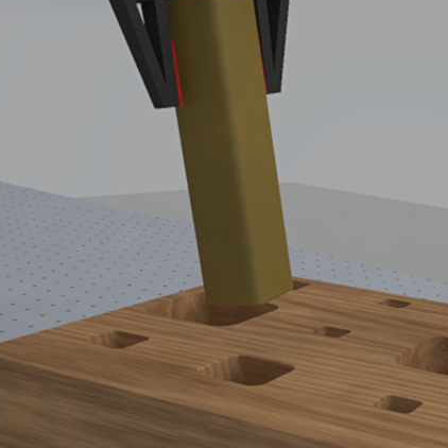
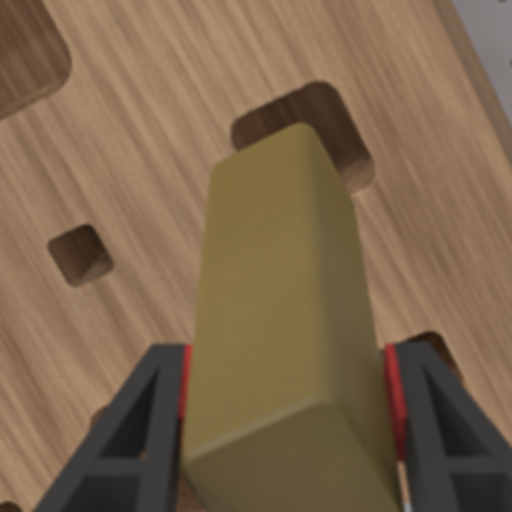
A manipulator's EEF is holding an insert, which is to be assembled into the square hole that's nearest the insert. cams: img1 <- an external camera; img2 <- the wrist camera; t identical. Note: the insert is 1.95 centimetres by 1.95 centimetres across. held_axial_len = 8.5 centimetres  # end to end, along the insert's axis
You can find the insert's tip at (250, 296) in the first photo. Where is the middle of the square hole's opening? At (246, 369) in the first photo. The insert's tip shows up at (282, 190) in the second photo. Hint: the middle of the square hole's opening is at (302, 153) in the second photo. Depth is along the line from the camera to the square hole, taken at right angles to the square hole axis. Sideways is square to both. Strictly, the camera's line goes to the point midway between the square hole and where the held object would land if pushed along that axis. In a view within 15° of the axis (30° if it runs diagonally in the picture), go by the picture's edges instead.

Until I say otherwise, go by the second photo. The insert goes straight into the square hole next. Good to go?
No. Tilt the insert's rear end 10.0° left, pivoting on its tip. Then guide it straight in.

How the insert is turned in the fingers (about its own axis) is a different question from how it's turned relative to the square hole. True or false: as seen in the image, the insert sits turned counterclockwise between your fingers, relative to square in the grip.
True

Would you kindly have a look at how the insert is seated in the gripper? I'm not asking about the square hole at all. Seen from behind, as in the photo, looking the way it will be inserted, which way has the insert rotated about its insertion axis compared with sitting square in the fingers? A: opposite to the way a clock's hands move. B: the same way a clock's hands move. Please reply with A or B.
A
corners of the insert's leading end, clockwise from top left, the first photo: (206, 305), (243, 287), (294, 288), (258, 306)
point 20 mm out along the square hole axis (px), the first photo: (248, 302)
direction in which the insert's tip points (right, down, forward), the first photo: [0.11, 0.97, 0.19]
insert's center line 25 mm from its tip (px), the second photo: (284, 253)
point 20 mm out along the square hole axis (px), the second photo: (288, 185)
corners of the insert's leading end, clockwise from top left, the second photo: (209, 169), (305, 121), (354, 210), (260, 255)
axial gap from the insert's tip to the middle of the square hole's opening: 0.0216 m
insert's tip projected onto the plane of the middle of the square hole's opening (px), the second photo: (298, 154)
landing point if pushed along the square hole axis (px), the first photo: (248, 368)
